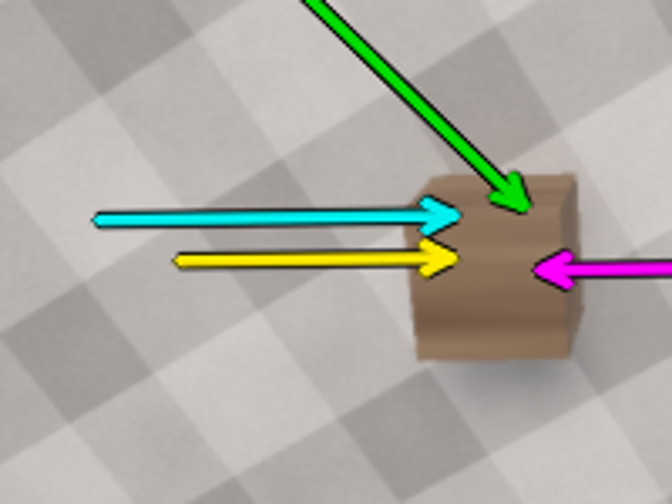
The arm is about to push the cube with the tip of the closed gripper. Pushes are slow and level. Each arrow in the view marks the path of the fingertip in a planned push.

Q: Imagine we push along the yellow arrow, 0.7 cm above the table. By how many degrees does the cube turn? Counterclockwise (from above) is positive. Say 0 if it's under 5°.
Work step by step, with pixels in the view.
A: The push goes from (180, 261) to (451, 257).
In the view, it goes mostly right.
The center of mass is at (498, 264). Projected to the push's height, it's at (503, 257).
The push's line passes through the center of mass.
Pushing right, through the center of mass, slides it with almost no turn.
Answer: 0
